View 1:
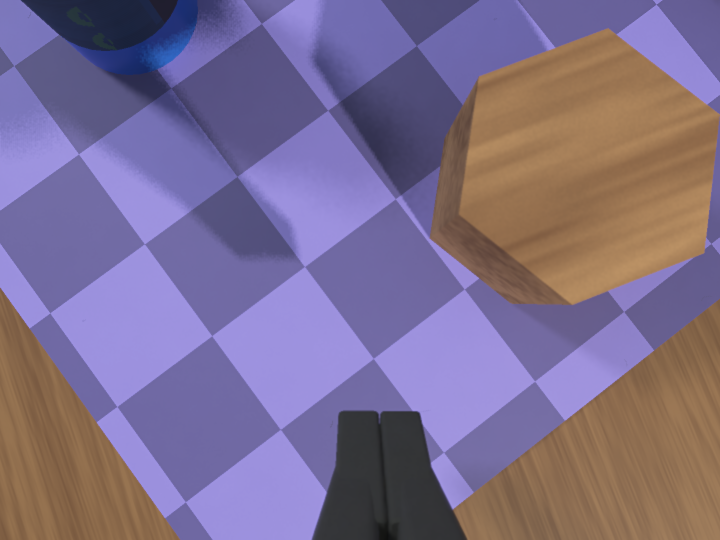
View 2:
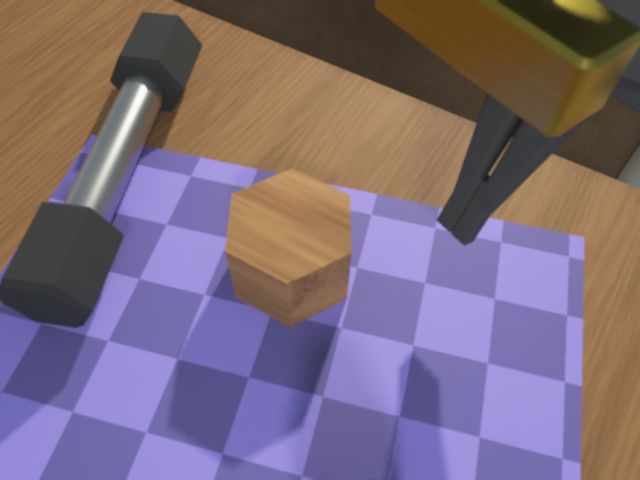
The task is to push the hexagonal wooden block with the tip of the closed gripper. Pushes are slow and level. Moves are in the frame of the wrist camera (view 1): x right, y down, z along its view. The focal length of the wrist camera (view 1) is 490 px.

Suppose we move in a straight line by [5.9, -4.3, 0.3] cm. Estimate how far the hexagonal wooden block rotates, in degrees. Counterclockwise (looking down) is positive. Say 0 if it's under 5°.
37

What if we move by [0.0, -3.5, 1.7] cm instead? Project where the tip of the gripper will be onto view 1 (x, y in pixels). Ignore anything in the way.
[376, 269]

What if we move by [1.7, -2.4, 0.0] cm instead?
[455, 317]

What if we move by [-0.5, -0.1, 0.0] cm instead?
[355, 420]
